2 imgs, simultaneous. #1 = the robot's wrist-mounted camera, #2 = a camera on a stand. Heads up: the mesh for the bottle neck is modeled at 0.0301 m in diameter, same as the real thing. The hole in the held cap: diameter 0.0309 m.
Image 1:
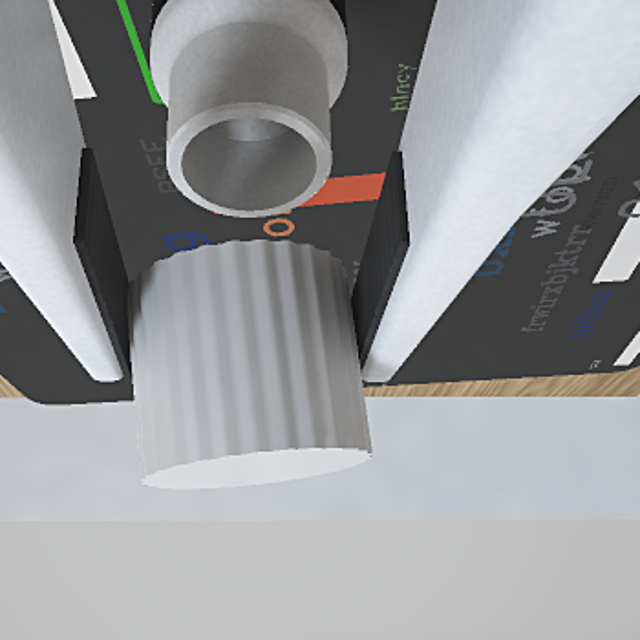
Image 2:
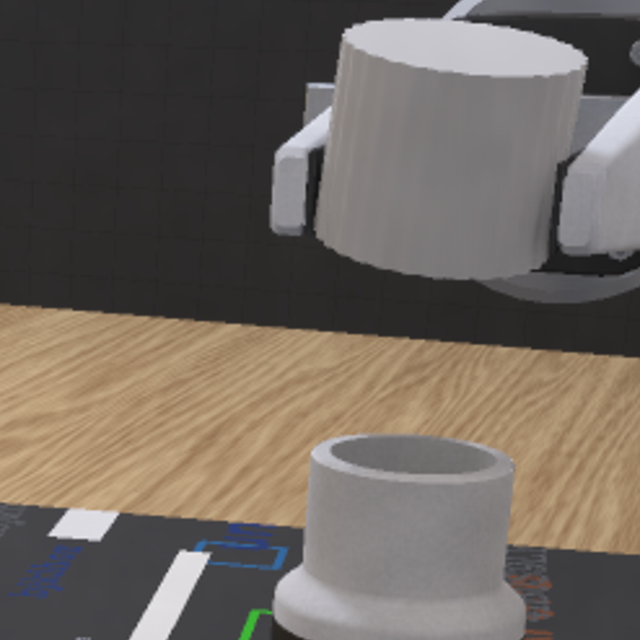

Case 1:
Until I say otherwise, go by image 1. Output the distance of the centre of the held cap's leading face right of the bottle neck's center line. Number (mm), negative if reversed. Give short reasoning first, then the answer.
Leading end at [236, 290], bottle neck at [249, 168]
Gap along the axis ≈ 30.6 mm
Pushed straight on, it lands at [237, 133]
Its miss has a component of 11.6 px left
Scale that way ≈ 5.67 px/mm
Offset = 11.6 / 5.67 = 2.0 mm
=> -2.0
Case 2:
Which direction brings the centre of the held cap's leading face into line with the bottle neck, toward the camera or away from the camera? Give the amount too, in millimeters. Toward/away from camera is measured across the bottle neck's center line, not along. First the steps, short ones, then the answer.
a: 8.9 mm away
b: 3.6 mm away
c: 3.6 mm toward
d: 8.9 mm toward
Image 1: leading end at [236, 290], bottle neck at [249, 168]
Image 2: leading end at [429, 241], bottle neck at [412, 454]
Let g be the gap along the axis, d the offset away from image 1's camera, and s the offset to the right in image 1
s ≈ -2.1 mm
In image 1 it looks 17.9 mm out along the axis: 0.77 g + 0.64 d + 0.01 s = 17.9
In image 2 it looks 31.8 mm out along the axis: 0.97 g - 0.22 d - 0.04 s = 31.8
Solving: g = 30.7 mm, d = -8.9 mm
=> a
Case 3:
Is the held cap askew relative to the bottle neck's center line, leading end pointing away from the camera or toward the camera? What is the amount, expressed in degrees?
toward, 9°
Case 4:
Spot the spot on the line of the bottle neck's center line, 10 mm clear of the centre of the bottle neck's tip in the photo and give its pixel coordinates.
[249, 214]
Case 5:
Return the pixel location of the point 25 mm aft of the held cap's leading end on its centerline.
[254, 446]
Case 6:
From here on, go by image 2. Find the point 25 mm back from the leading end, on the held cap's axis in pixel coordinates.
[459, 72]
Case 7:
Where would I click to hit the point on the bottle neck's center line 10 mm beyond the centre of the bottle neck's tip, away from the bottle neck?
[418, 389]
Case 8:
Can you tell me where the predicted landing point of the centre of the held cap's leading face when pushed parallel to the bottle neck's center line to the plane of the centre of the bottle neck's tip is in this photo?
[411, 441]
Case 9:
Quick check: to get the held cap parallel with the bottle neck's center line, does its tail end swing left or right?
left
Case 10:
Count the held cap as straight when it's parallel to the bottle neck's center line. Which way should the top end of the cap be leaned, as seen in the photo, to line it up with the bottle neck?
Left
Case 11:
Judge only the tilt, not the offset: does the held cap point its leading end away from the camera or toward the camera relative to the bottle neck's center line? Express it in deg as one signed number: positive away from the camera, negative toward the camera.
10
